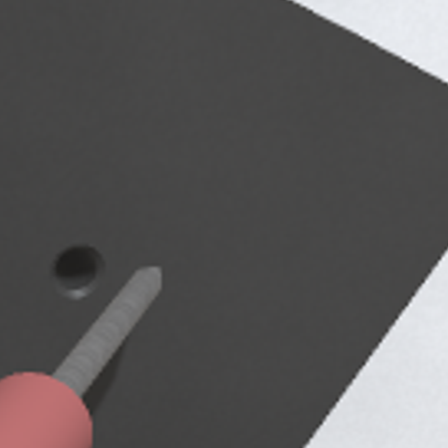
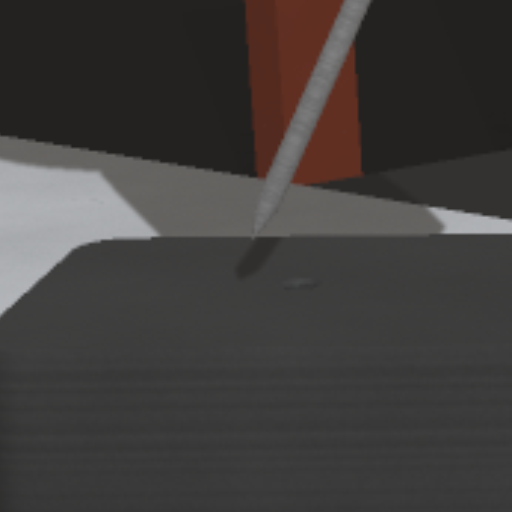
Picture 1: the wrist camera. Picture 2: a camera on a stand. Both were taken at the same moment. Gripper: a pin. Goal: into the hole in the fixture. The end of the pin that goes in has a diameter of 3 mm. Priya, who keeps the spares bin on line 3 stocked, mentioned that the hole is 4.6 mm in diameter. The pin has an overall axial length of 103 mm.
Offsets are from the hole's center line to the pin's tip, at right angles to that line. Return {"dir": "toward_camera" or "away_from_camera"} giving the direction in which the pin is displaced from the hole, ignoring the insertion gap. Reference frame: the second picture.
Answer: {"dir": "toward_camera"}

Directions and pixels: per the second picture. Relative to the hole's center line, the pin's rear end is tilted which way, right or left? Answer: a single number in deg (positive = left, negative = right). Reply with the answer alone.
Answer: -27

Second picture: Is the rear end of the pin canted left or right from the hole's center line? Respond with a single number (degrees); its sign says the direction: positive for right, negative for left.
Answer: +27

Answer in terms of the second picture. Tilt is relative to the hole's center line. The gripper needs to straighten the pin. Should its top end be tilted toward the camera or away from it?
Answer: toward

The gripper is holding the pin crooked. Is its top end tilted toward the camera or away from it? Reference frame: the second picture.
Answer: away
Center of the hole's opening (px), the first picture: [77, 271]
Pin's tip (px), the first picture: [157, 268]
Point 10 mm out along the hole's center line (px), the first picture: [97, 305]
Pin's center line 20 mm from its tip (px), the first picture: [104, 337]
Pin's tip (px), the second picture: [252, 237]
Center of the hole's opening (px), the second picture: [299, 284]
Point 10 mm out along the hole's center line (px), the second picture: [294, 209]
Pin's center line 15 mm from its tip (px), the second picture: [299, 131]
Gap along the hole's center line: 7.5 mm
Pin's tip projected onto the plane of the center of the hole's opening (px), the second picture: [256, 294]
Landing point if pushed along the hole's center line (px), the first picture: [139, 244]

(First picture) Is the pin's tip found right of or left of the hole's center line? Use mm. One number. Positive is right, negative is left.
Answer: +6.2
